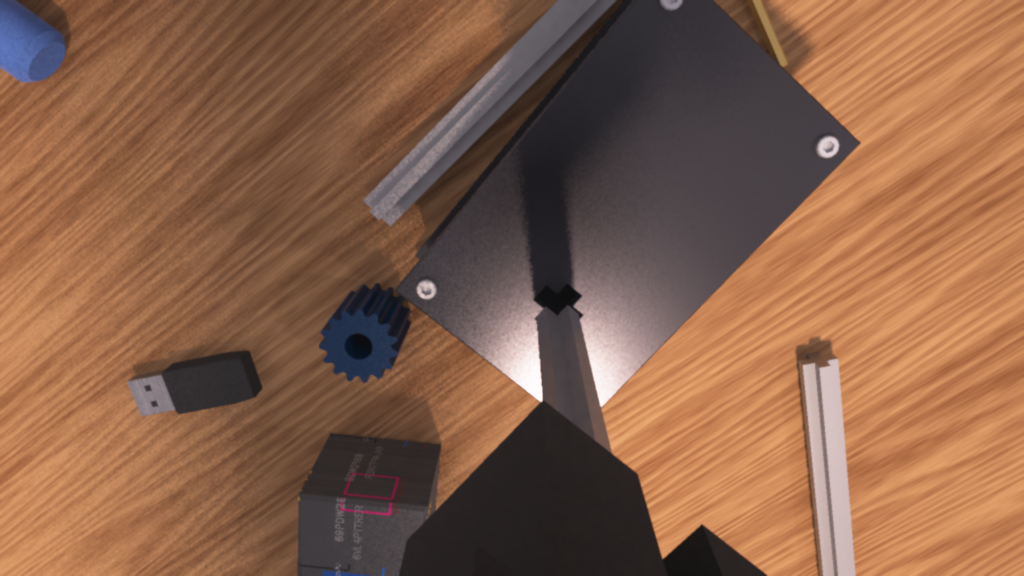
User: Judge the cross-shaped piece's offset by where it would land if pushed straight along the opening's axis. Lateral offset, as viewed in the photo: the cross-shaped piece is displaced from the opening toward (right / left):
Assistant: Left
